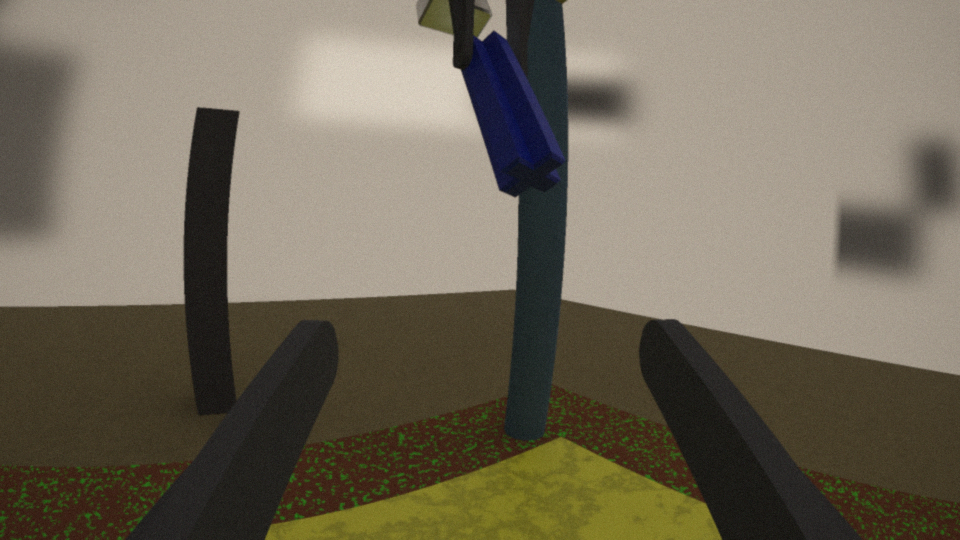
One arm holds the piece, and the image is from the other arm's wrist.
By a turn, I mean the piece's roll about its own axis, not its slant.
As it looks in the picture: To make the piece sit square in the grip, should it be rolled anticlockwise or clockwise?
anticlockwise
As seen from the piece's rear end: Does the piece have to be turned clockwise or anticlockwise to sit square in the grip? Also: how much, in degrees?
clockwise, 16.0 deg
